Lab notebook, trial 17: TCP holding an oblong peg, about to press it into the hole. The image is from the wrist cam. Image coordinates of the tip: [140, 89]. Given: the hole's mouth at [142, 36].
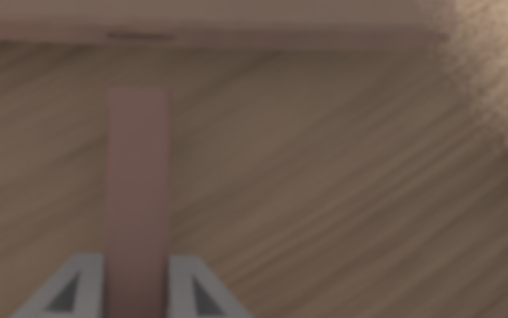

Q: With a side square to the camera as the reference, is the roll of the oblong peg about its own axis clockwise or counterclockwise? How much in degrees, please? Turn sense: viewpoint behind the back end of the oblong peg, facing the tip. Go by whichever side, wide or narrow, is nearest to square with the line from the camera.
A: 0°
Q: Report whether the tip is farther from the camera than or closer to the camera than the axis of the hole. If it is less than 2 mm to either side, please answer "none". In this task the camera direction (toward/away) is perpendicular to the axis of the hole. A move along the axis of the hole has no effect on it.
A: none
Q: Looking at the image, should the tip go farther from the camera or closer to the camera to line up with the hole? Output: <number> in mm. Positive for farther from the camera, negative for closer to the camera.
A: -0.1
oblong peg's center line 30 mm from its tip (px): [135, 301]
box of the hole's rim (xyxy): [107, 32, 177, 40]
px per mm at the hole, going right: 7.0
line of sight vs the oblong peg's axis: 82°
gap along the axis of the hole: 7.6 mm
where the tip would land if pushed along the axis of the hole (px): [142, 36]
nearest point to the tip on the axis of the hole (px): [140, 89]
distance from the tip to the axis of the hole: 0.1 mm
